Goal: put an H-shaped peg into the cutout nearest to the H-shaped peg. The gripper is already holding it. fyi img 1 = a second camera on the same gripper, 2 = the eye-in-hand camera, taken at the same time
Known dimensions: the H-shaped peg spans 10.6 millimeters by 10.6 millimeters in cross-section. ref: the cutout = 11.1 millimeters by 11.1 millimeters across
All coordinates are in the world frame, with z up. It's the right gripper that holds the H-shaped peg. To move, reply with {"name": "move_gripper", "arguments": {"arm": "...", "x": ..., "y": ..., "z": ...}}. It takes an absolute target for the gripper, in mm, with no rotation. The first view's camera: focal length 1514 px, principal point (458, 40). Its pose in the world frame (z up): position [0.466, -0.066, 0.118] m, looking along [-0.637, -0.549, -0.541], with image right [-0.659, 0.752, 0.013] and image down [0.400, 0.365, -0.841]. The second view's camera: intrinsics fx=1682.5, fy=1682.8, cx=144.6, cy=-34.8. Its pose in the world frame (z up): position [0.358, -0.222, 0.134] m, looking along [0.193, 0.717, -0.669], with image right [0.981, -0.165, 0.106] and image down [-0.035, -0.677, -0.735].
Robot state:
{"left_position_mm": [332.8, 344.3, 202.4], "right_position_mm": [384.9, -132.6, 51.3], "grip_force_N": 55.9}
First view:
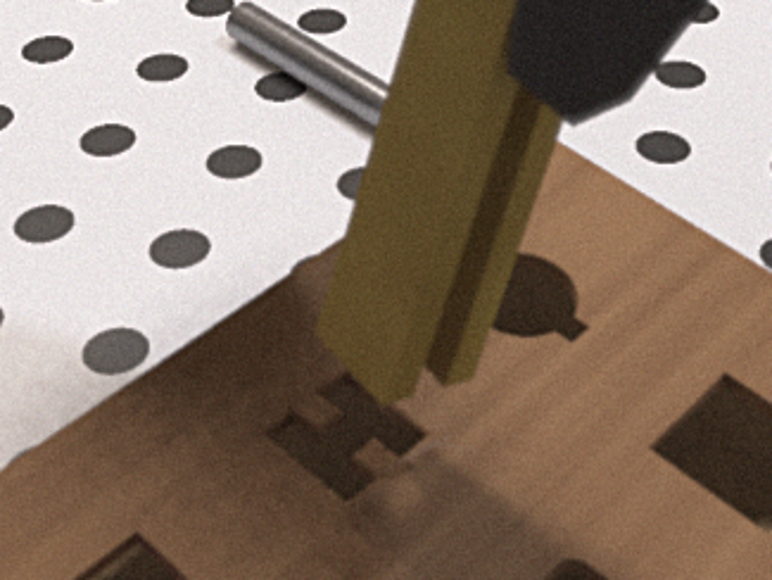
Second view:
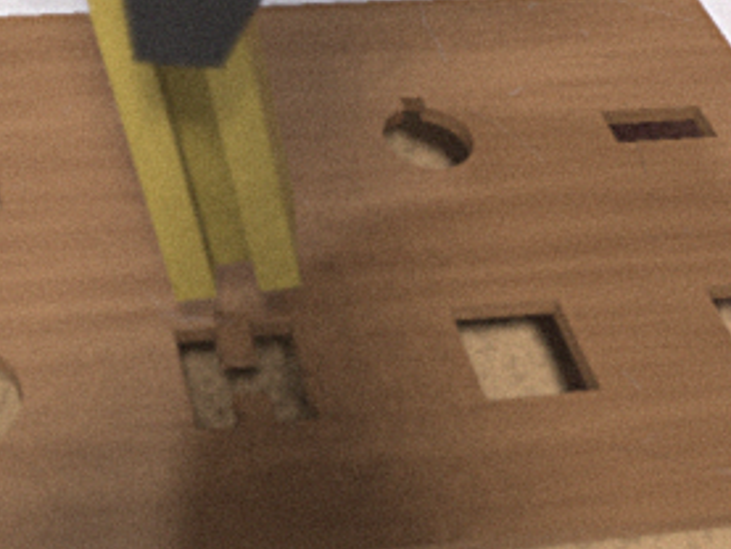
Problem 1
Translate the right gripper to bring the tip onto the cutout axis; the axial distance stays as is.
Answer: {"name": "move_gripper", "arguments": {"arm": "right", "x": 386.4, "y": -136.2, "z": 51.7}}
